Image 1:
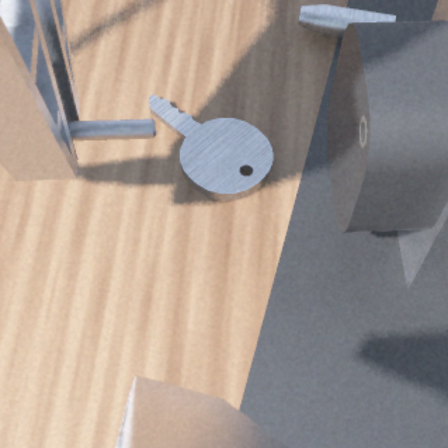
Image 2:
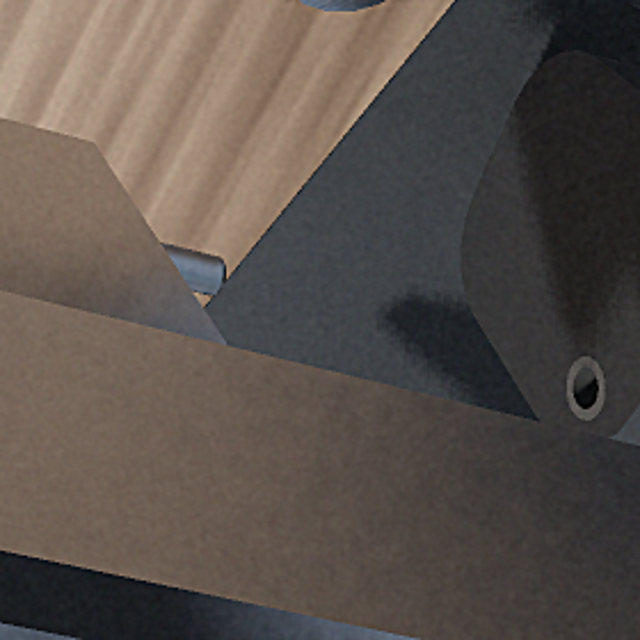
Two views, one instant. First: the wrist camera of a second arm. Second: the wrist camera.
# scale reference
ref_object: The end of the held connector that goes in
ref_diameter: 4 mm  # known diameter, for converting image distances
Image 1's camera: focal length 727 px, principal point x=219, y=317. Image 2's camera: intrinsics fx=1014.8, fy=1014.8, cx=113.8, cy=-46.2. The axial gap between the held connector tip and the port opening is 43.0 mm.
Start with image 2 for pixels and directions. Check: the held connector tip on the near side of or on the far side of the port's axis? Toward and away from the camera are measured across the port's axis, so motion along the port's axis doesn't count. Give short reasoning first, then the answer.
Image 2: leading end at x=221, y=277, port at x=585, y=388
Image 1: leading end at x=155, y=128, port at x=363, y=132
Let g be the gap along the axis, d the offset away from image 2's camera, and s the offset downward in image 2
s ≈ -2.2 mm
In image 2 it looks 34.2 mm out along the axis: 0.81 g + 0.58 d + 0.01 s = 34.2
In image 1 it looks -2.0 mm across the axis (down is positive): 0.94 d + 0.33 s = -2.0
Solving: g = 43.2 mm, d = -1.4 mm
So: Near side

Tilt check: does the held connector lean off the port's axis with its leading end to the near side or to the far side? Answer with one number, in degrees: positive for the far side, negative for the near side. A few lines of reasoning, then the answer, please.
Leading end at x=221, y=277
10 mm back along its center line: x=129, y=255
If it were straight, that would be at x=129, y=255
The difference has a component of 0.0 px to the far side
At about 2.13 px/mm, that's 0.0 / 2.13 = 0.0 mm
Its rear end leans asin(0.0 / 10) = 0° that way
So: 0
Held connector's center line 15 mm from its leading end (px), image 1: x=83, y=130
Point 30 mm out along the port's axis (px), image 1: x=219, y=136
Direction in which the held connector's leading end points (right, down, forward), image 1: [1.00, -0.04, 0.03]
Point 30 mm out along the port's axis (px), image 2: x=330, y=326
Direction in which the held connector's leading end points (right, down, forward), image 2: [0.95, 0.27, 0.13]
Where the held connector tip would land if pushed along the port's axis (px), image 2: x=595, y=368
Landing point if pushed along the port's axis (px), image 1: x=361, y=122
